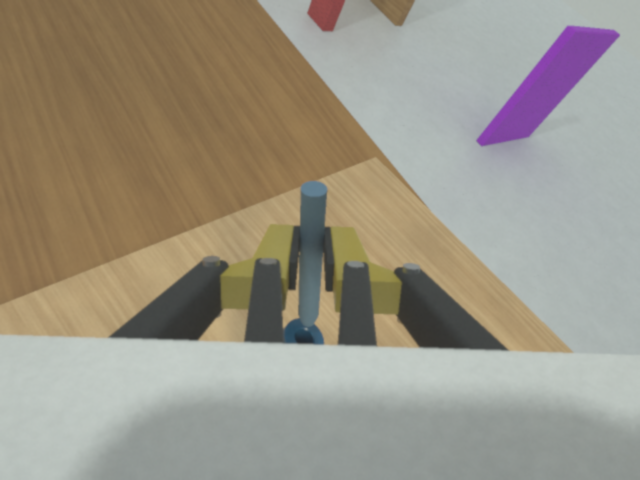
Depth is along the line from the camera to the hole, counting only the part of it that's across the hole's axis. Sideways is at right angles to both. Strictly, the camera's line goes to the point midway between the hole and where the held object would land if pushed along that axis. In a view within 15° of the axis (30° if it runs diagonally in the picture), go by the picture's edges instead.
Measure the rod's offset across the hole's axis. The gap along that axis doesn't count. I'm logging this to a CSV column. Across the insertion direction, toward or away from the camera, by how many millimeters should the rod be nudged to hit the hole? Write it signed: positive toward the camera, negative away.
5

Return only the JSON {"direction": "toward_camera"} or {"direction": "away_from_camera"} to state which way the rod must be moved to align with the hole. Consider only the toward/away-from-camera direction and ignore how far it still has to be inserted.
{"direction": "toward_camera"}

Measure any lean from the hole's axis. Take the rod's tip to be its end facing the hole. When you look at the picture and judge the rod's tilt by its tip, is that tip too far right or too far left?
The tip is too far right.

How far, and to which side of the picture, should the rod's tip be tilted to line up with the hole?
23° to the left

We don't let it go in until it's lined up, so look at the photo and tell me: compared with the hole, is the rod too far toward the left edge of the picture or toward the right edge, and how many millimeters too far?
Toward the left edge, 4 mm
